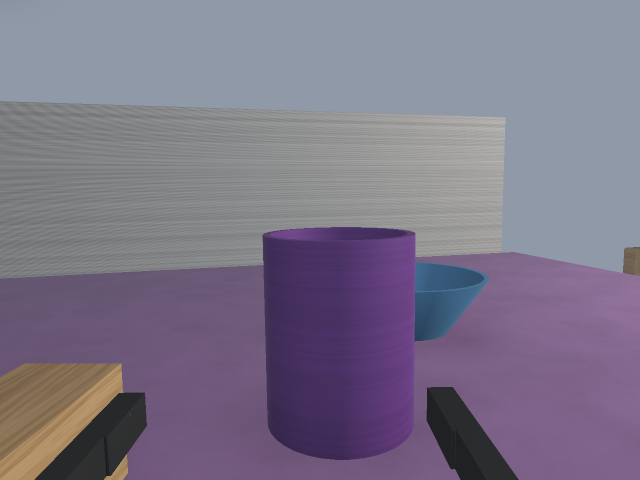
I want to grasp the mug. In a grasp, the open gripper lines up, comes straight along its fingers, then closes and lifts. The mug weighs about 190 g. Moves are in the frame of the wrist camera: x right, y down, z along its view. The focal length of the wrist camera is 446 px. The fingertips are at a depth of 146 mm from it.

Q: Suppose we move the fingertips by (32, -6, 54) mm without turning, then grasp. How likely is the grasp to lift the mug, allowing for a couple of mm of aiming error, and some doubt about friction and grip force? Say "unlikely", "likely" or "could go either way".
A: could go either way

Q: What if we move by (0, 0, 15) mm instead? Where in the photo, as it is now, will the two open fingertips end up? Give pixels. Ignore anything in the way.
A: (162, 393) and (416, 389)

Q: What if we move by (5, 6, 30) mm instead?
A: (188, 394) and (421, 390)

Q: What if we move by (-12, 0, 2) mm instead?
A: (114, 406) and (389, 401)

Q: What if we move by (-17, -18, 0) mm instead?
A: (95, 352) and (376, 348)

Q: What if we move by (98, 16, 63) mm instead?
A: (408, 391) and (603, 387)

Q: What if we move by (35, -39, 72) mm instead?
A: (276, 272) and (463, 269)

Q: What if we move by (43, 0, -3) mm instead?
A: (276, 412) and (561, 407)
